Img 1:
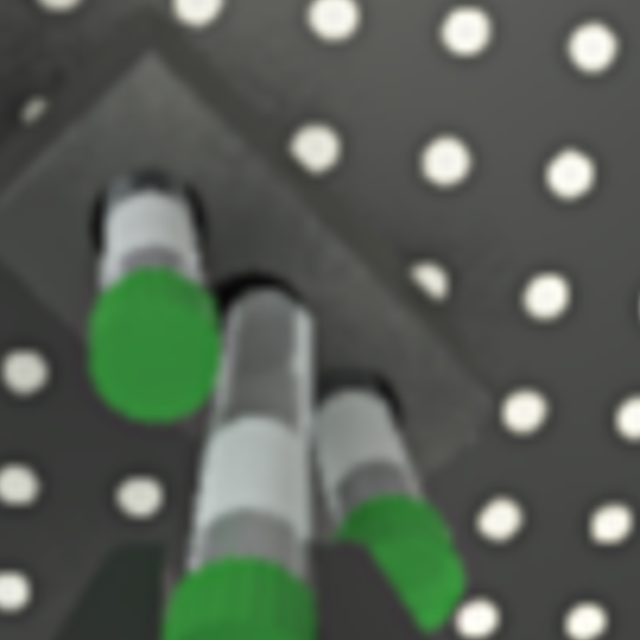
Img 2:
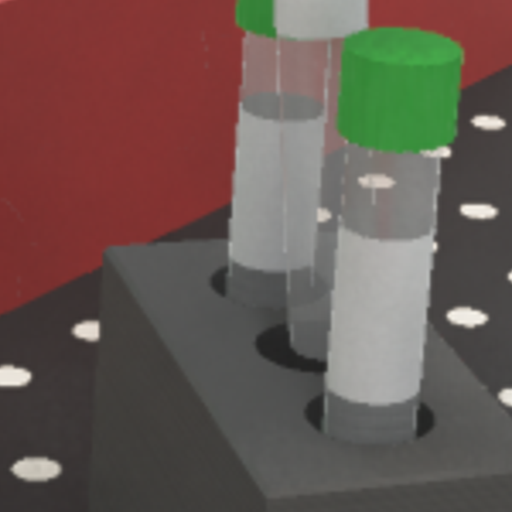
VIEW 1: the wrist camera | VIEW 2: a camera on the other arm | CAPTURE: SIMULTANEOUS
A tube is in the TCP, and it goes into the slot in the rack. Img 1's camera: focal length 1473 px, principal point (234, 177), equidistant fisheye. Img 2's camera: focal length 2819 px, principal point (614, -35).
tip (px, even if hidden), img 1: (268, 326)
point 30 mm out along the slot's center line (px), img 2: (339, 80)
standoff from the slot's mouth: 0.7 mm
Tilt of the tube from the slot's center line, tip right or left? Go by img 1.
right
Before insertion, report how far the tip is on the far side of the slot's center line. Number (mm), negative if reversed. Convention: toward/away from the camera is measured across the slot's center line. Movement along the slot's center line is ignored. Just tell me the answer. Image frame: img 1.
0.6
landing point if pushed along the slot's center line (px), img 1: (267, 324)
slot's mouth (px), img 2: (317, 346)
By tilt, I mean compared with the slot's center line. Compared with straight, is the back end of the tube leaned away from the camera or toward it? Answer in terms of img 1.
Toward the camera
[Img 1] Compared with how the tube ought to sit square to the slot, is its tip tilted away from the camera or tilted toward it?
Away from the camera
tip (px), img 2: (334, 345)
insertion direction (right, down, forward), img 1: [-0.07, -0.27, 0.96]
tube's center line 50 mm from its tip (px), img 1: (249, 542)
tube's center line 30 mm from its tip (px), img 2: (323, 73)
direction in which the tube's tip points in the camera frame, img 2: [0.01, 0.97, 0.24]
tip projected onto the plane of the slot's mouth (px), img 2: (333, 351)
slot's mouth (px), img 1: (250, 324)
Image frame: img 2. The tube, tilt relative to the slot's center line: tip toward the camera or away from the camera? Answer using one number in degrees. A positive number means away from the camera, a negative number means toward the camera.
-3
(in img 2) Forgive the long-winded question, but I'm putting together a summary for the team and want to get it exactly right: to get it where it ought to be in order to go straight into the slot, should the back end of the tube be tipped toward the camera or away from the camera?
Toward
